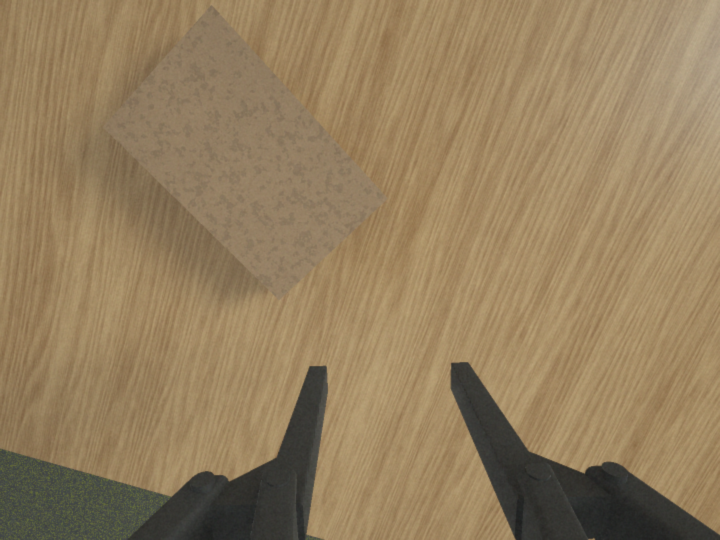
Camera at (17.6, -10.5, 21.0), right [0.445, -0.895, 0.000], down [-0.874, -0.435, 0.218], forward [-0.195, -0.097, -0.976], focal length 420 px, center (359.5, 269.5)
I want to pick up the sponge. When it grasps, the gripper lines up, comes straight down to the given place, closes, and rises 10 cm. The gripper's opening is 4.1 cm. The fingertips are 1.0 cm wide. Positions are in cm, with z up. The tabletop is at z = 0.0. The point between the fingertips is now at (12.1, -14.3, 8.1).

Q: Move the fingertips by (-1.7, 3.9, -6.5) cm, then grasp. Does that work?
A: No.
